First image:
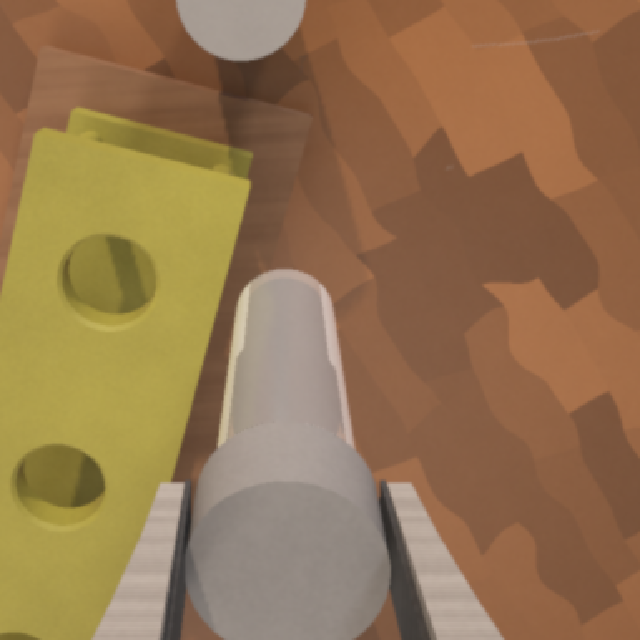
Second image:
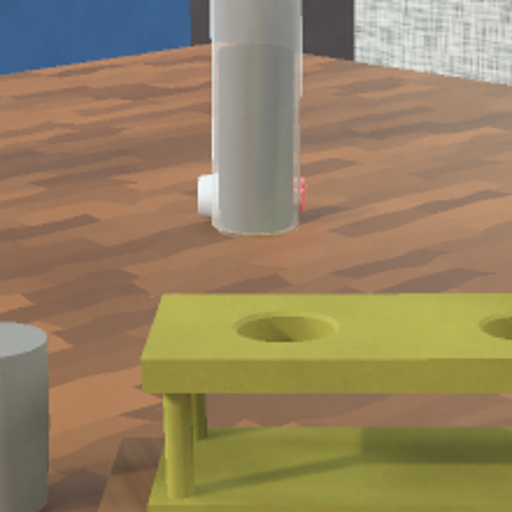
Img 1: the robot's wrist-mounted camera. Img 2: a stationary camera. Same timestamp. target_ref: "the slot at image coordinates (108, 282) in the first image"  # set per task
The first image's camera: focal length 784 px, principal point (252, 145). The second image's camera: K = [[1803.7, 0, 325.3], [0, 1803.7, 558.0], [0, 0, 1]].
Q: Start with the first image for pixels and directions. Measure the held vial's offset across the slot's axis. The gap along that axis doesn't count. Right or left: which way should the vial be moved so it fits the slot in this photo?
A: left
